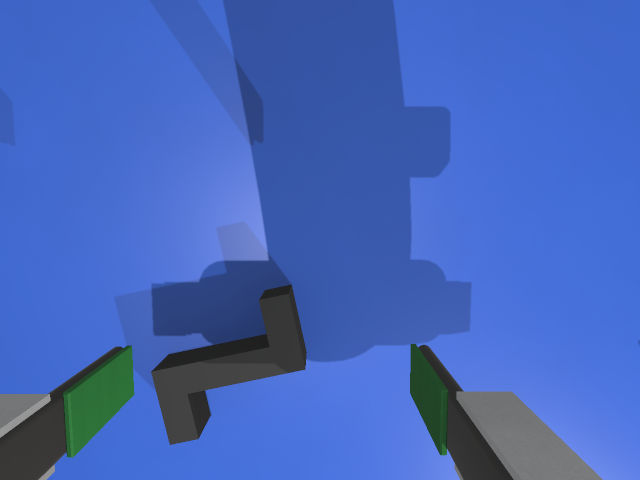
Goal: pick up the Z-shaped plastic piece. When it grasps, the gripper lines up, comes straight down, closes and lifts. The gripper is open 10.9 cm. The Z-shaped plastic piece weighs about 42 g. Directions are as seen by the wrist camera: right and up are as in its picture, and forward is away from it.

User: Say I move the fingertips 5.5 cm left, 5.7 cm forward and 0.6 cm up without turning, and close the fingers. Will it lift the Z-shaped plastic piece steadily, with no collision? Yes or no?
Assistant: No
